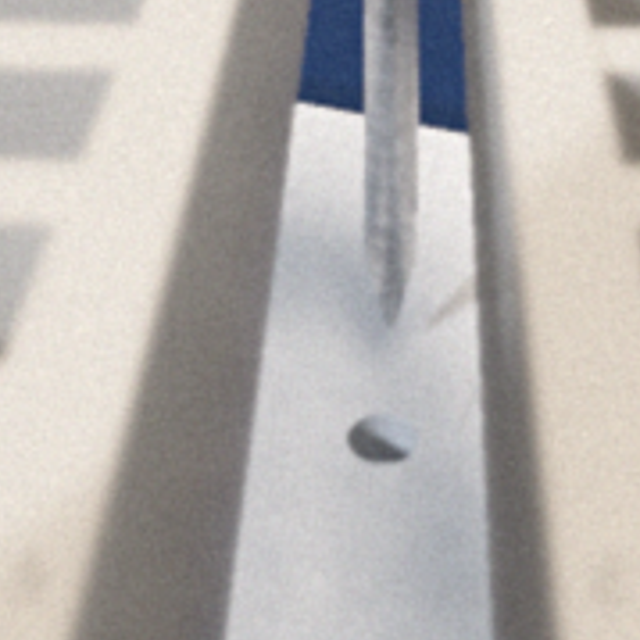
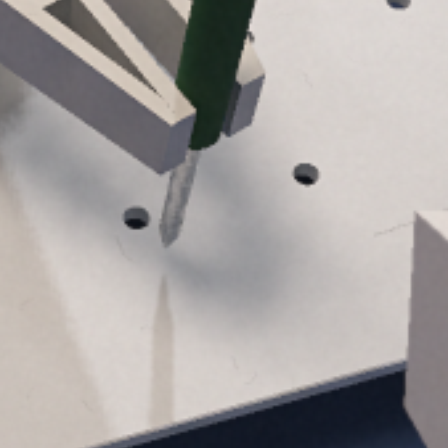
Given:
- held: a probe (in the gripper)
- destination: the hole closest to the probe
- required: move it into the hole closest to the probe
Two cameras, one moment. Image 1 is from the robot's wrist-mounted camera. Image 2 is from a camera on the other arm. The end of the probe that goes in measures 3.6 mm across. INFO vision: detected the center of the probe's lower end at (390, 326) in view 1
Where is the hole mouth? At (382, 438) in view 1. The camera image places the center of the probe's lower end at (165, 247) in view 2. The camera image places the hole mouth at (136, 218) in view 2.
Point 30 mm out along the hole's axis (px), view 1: (396, 5)
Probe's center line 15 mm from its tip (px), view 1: (390, 123)
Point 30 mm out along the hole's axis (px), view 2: (149, 116)
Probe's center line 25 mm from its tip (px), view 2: (185, 165)
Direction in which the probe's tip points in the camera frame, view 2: [-0.05, 0.54, 0.84]
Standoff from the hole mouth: 2 mm
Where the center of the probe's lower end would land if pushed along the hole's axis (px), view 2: (164, 253)
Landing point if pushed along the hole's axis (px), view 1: (389, 355)

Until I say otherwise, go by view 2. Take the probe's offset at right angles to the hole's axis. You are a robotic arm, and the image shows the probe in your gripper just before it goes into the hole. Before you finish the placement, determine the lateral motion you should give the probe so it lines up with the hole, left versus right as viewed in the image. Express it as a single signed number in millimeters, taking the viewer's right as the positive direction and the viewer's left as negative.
-5 mm

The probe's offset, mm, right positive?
5 mm

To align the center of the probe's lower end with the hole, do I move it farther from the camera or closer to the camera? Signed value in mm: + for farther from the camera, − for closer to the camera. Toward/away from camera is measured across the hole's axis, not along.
6

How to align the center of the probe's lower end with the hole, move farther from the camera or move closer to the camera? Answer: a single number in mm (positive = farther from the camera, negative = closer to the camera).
6

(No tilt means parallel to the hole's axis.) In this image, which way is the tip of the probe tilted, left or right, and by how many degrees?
Left, 2 degrees

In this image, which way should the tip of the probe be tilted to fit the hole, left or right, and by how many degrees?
Right, 2 degrees

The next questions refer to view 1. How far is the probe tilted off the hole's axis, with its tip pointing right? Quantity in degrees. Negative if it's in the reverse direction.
1
